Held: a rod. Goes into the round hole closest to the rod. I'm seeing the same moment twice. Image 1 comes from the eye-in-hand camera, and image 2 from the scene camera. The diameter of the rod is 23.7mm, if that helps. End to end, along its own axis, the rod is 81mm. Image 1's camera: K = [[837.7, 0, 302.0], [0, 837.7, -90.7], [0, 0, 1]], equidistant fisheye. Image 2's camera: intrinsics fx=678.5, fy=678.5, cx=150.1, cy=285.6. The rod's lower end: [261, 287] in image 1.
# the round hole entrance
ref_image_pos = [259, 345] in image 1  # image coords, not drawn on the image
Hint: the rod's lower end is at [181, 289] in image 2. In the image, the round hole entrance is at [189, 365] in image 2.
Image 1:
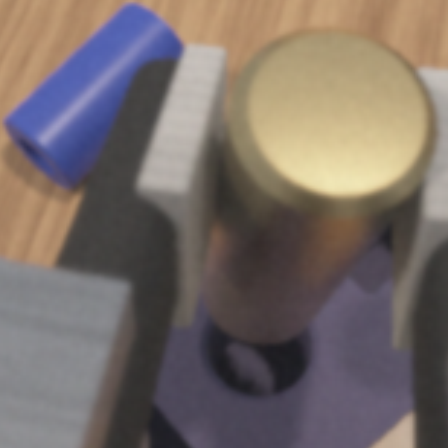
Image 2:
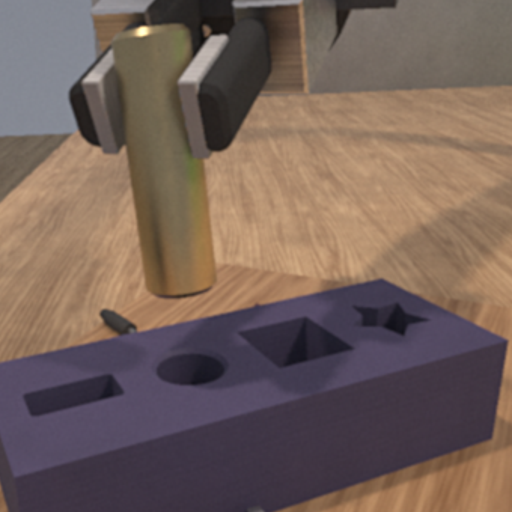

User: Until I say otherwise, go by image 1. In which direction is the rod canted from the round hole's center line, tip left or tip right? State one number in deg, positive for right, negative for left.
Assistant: -6
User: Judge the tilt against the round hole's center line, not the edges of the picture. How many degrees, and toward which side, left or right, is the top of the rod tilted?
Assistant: 6 degrees, right
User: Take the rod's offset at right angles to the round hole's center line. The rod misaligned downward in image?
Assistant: No
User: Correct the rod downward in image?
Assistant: Yes
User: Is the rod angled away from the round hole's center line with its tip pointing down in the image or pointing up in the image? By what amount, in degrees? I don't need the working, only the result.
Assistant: up, 4 deg
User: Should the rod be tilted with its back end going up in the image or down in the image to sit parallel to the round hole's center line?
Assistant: up
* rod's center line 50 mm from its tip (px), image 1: [298, 203]
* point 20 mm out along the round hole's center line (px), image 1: [259, 322]
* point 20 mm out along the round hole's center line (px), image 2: [188, 314]
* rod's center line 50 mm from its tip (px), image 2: [162, 135]
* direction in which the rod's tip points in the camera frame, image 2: [0.13, 0.95, 0.28]
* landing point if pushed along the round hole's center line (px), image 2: [185, 371]
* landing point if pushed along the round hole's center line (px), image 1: [262, 327]
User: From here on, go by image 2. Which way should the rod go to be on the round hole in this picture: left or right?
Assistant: right
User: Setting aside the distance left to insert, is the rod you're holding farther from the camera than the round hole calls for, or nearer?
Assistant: Nearer
